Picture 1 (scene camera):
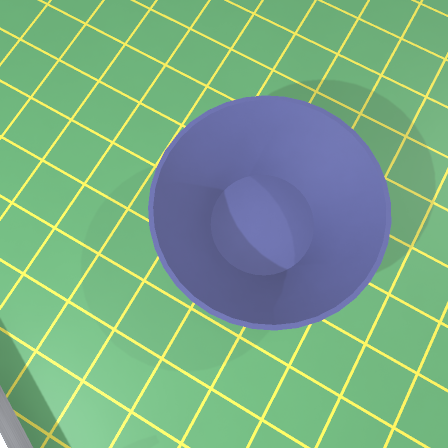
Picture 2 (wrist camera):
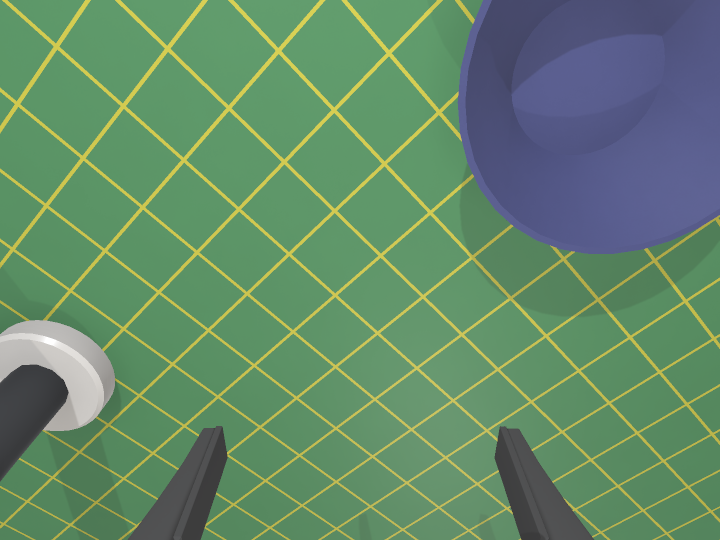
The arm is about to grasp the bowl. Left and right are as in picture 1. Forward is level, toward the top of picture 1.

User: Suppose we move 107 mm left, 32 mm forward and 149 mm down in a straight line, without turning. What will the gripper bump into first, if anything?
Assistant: Nothing
